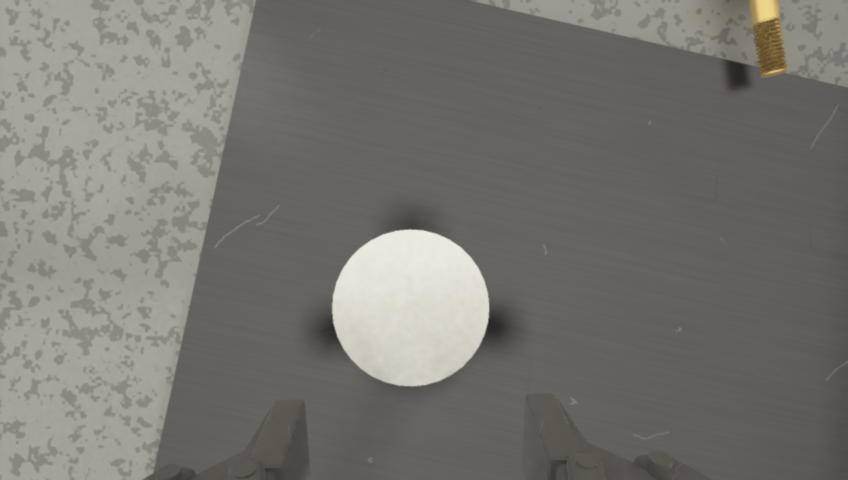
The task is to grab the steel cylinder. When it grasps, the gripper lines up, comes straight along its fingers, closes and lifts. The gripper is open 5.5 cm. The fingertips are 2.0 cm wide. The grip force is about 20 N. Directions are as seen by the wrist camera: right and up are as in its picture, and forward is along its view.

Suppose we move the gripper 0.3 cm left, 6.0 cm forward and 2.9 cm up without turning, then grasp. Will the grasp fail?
No.
